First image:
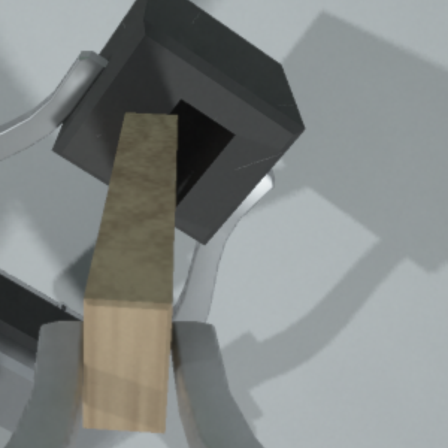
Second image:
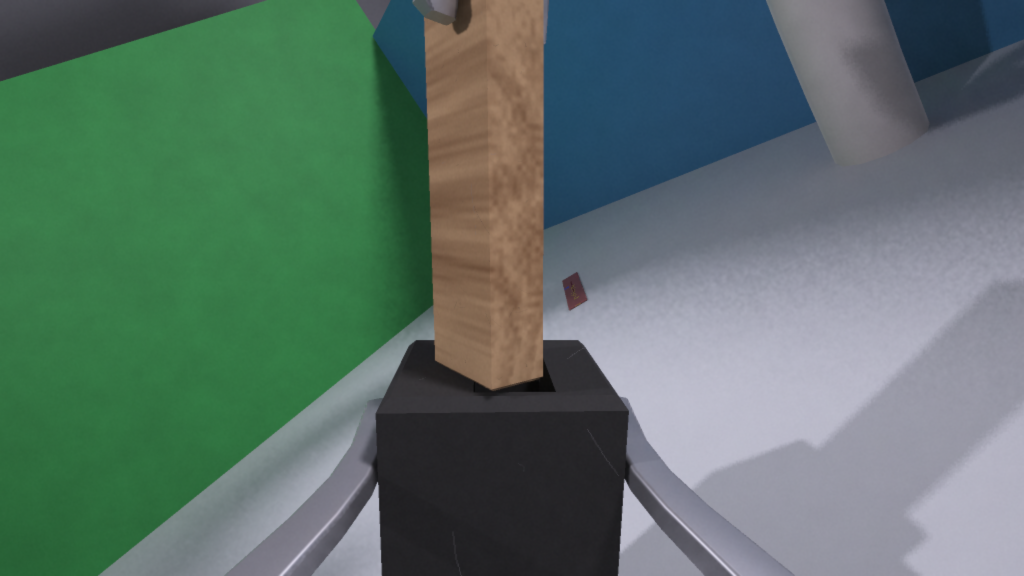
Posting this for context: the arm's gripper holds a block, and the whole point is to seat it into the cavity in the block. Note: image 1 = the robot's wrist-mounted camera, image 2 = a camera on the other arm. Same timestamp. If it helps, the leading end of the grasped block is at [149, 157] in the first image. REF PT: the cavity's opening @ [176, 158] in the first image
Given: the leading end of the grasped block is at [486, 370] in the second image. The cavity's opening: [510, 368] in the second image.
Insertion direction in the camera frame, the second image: [-0.02, 0.98, 0.19]
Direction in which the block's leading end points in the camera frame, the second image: [0.01, 0.99, 0.15]

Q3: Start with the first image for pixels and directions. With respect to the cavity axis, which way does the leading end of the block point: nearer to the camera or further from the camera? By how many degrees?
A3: 3° further

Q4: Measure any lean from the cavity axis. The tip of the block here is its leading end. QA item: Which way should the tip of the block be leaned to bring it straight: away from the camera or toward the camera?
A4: The tip should be leaned 3° toward the camera.
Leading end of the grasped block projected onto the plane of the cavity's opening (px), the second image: [486, 373]

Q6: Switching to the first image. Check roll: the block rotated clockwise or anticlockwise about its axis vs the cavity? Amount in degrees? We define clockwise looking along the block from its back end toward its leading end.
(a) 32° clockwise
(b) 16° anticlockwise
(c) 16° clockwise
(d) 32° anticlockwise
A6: d

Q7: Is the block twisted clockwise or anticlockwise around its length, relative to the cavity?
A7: Anticlockwise

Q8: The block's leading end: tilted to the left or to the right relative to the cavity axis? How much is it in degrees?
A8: 0°
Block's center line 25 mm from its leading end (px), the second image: [484, 264]
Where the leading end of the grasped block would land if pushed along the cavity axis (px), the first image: [149, 156]
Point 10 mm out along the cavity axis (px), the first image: [175, 175]
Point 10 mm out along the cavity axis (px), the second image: [511, 328]
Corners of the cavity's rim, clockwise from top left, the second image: [475, 349], [539, 349], [556, 391], [473, 392]

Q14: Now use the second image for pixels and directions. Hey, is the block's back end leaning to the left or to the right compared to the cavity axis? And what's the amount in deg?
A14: 1° left
